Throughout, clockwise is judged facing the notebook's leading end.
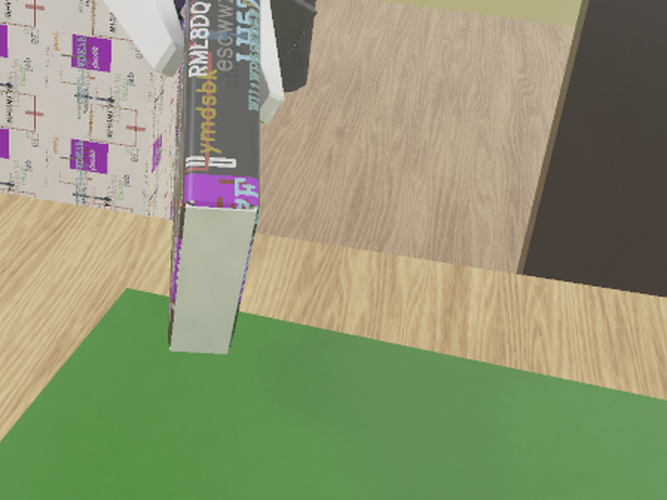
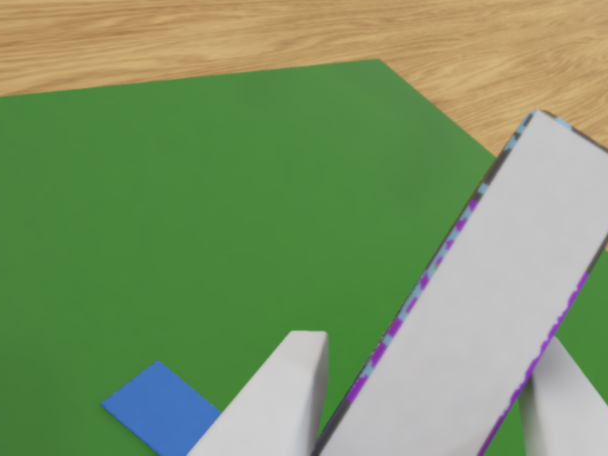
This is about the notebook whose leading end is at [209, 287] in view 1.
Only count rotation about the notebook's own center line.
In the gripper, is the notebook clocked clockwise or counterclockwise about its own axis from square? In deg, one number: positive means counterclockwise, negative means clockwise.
+31
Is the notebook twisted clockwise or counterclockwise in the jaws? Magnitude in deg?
Counterclockwise, 31 deg
